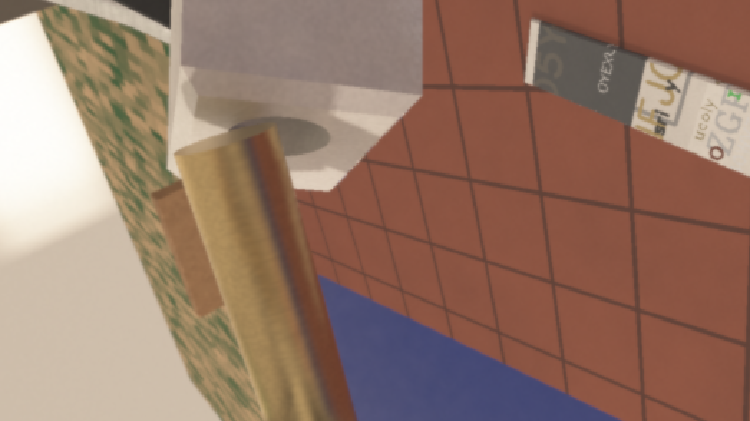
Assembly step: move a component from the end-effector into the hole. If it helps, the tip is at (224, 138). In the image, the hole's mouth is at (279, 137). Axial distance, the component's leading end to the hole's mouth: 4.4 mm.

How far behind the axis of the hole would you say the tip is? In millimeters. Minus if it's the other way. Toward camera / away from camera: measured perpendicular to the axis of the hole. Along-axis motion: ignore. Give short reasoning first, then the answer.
Tip at (224, 138), hole at (279, 137)
Gap along the axis ≈ 4.4 mm
Pushed straight in, it lands at (225, 104)
Its miss has a component of 30.6 px toward the viewer
Scale that way ≈ 2.9 px/mm
Offset = 30.6 / 2.9 = 10.6 mm
Answer: -10.6

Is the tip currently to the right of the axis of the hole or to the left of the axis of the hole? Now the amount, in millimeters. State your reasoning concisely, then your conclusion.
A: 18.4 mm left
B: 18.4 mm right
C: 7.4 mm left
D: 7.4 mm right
Tip at (224, 138), hole at (279, 137)
Gap along the axis ≈ 4.4 mm
Pushed straight in, it lands at (225, 104)
Its miss has a component of 54.2 px to the left
Scale that way ≈ 7.34 px/mm
Offset = 54.2 / 7.34 = 7.4 mm
Answer: C

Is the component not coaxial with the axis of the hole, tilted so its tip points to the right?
no

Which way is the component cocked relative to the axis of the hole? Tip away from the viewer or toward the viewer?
toward
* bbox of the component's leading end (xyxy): [173, 122, 275, 155]
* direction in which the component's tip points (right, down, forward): [-0.26, -0.87, -0.42]
